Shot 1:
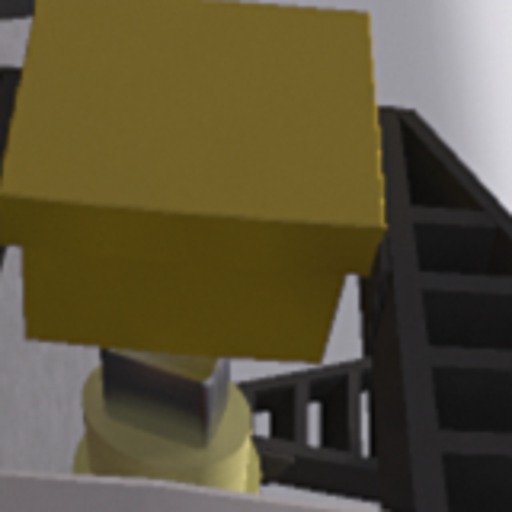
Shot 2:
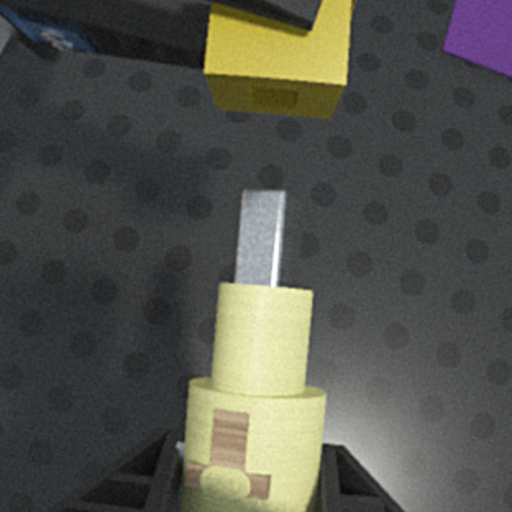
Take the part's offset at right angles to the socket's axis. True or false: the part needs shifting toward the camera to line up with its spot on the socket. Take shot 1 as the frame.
True

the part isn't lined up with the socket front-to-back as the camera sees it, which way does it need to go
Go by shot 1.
forward, toward the camera

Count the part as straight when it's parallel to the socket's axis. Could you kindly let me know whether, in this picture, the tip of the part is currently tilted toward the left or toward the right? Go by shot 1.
The tip is tilted toward the left.
